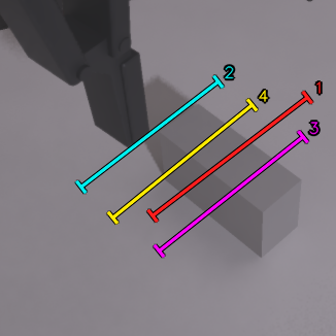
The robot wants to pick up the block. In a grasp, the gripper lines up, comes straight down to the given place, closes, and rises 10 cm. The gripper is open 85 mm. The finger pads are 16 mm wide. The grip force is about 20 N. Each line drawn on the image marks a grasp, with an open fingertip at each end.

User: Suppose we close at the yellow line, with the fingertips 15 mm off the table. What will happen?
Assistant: It's held firmly, and lifts cleanly.
